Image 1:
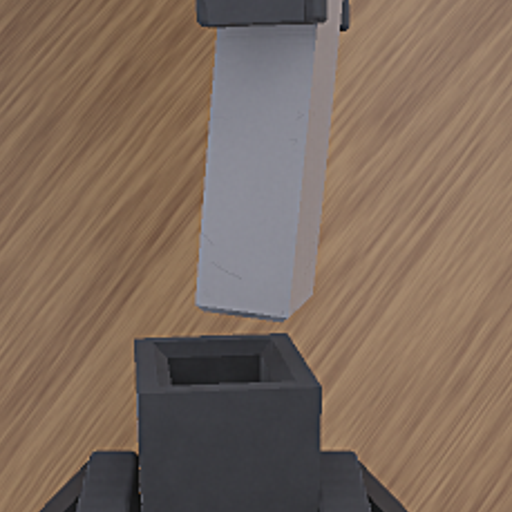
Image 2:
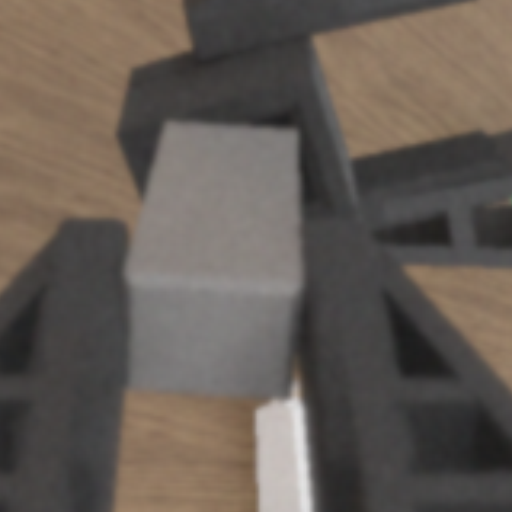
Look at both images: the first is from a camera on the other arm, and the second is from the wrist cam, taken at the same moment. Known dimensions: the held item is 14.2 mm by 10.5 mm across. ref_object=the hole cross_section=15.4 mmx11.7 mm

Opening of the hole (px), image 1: [219, 360]
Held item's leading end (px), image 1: [256, 306]
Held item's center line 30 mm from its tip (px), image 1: [280, 46]
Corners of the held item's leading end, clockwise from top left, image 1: [203, 311], [233, 291], [304, 301], [282, 322]
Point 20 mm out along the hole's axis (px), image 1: [217, 190]
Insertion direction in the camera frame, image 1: [0.01, 0.91, 0.42]
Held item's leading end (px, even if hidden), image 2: [228, 169]
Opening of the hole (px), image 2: [240, 181]
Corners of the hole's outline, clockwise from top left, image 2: [160, 155], [288, 116], [318, 206], [193, 243]
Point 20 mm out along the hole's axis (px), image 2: [238, 257]
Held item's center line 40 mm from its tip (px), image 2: [212, 313]
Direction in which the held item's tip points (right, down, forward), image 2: [0.02, -0.40, 0.92]
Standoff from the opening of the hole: 6 mm
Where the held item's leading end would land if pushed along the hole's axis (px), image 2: [229, 148]
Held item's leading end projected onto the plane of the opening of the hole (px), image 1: [256, 359]
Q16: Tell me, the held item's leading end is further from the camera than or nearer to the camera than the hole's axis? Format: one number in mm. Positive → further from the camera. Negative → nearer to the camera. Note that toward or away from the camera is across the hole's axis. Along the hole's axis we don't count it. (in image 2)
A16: -4
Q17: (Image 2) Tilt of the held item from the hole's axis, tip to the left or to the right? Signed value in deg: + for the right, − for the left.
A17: +1.3
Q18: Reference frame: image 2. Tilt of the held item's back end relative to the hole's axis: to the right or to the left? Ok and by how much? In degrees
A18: Left, 1.3 deg
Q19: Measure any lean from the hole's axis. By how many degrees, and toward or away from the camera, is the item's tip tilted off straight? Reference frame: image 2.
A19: 5.0 degrees, away from the camera.
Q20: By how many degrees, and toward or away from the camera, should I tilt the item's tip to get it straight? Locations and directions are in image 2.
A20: 5.0 degrees, toward the camera.
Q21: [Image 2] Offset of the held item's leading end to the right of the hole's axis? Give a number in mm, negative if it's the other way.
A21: -1
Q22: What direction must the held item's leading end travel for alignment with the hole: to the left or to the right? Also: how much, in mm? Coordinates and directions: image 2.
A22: Right, 1 mm
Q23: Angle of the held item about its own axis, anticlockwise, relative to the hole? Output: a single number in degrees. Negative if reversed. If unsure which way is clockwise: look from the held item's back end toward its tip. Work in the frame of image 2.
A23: -21.3
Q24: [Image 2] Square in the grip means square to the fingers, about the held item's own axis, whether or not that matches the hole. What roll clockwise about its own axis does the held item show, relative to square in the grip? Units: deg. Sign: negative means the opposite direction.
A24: +2.7
